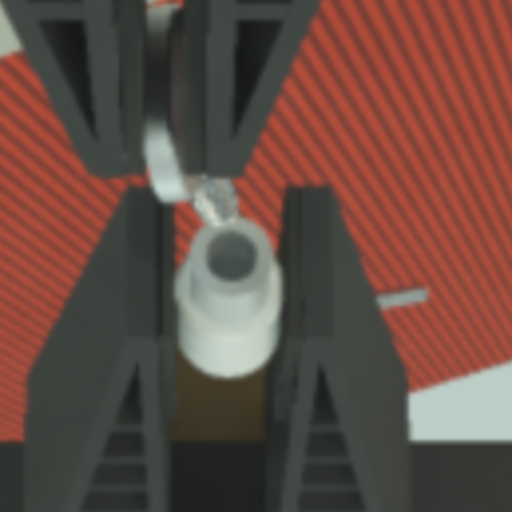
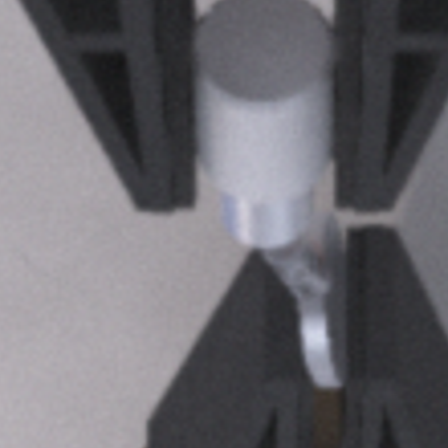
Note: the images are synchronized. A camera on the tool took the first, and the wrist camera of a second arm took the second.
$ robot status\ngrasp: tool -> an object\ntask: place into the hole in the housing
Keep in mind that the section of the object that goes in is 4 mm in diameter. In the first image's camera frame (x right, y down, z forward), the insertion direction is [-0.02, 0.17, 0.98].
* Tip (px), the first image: (218,207)
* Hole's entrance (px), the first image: (231,256)
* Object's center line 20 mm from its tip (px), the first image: (166,89)
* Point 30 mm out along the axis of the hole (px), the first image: (237,141)
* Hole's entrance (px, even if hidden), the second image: (266,206)
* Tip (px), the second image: (282,242)
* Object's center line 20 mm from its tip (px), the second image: (329,305)
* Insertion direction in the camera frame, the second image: [0.00, -0.34, -0.94]
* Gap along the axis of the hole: 9 mm
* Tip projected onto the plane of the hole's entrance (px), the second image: (281,189)
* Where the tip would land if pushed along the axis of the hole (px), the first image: (217,240)
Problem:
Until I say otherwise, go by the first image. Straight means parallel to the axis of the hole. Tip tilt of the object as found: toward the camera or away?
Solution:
As found, the tip is tilted 10° toward the camera.
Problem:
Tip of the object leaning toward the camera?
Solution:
Yes
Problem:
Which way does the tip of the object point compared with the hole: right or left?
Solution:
Right
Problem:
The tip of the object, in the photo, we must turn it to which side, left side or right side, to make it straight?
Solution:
left
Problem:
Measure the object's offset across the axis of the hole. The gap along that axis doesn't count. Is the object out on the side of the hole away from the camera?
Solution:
Yes
